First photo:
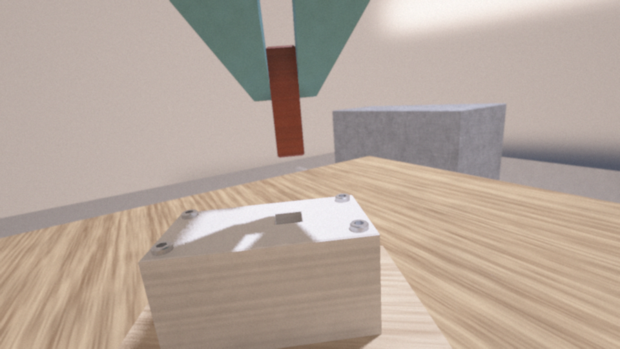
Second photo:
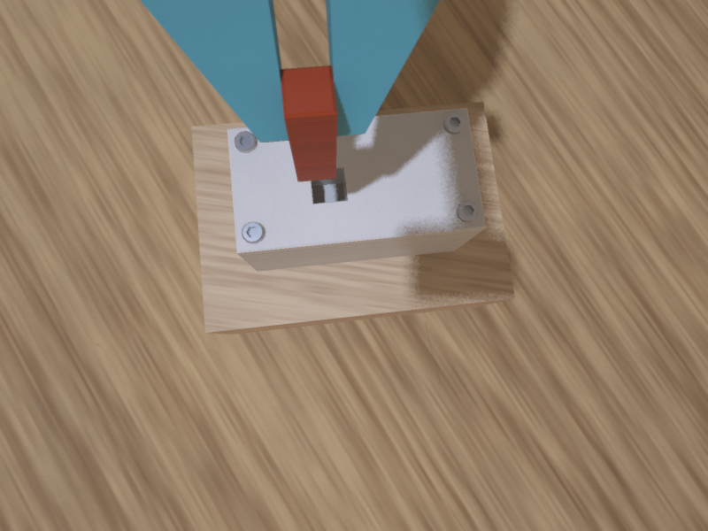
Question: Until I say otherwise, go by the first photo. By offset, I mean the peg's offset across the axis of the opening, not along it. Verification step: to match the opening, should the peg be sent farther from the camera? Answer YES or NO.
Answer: NO

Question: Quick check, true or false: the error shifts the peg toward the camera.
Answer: False

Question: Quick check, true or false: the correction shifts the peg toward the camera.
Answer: True

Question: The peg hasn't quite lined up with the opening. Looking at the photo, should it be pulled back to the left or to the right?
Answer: It should be pulled back to the left.

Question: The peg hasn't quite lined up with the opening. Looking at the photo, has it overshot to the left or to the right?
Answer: It has overshot to the right.

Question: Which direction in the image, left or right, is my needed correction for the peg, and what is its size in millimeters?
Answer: Left, 3.5 mm
